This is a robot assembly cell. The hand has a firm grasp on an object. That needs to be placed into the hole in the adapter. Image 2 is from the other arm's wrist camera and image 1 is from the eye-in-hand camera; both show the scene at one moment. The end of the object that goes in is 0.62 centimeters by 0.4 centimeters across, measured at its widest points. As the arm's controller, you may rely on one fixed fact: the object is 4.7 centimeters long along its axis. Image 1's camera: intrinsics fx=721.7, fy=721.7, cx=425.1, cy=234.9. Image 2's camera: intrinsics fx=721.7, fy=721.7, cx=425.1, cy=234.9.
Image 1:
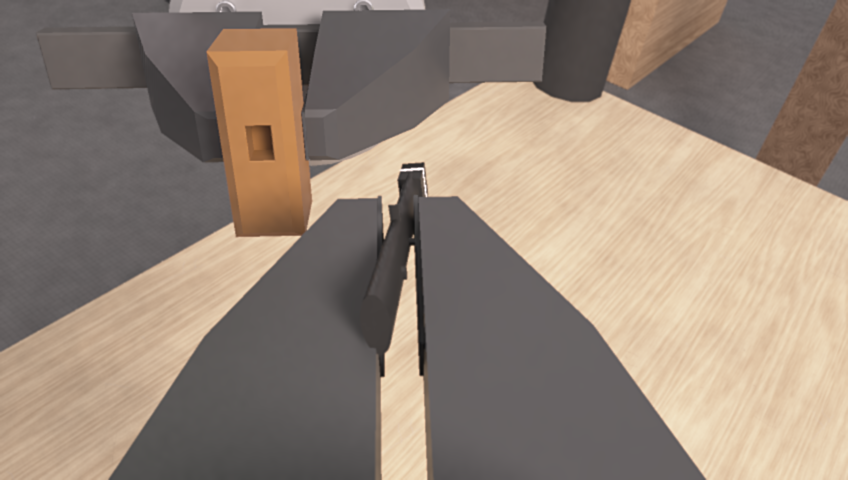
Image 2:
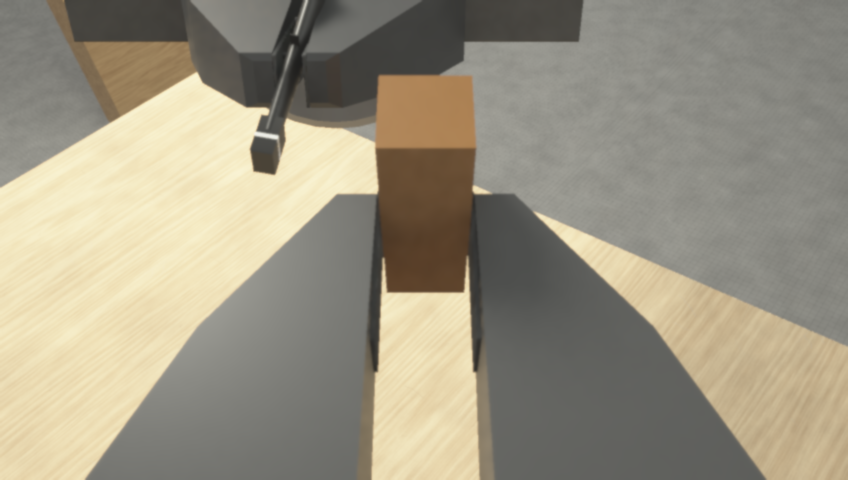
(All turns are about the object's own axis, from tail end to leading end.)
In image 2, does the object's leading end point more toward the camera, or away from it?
Toward

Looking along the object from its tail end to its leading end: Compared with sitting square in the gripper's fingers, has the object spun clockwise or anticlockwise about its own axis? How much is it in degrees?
6° anticlockwise

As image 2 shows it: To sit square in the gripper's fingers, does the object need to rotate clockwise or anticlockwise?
Anticlockwise
